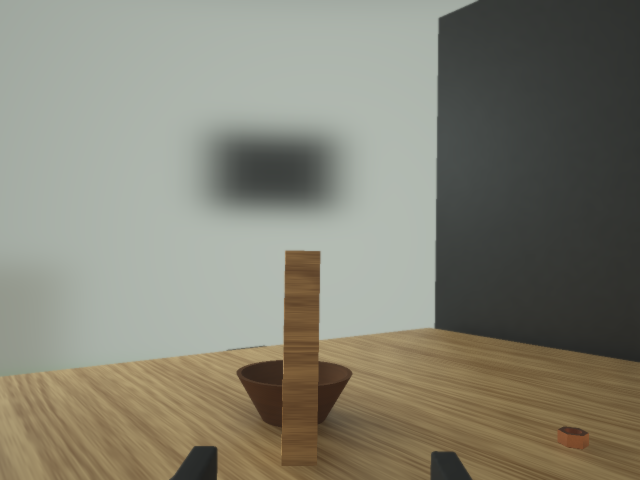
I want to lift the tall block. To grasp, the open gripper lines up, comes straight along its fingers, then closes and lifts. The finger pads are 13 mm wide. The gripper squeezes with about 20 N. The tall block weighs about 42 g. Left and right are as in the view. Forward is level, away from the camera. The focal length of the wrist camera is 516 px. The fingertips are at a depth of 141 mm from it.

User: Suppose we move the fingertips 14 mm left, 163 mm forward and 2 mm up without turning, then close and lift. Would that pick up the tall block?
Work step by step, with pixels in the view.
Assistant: Open fingertips: (248, 350) and (346, 352)
Their height above the table: 64 mm
Way in: clear.
The fingers overlap it by 8 mm from their tips.
Width at the pads: 19 mm
Once gripped, the pads press on it head-on.
Weight: about 42 g
Center of mass: (300, 353)
The pads can hold that.
Answer: Yes.

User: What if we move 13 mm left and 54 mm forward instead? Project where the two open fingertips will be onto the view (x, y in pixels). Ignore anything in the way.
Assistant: (211, 412) and (365, 415)
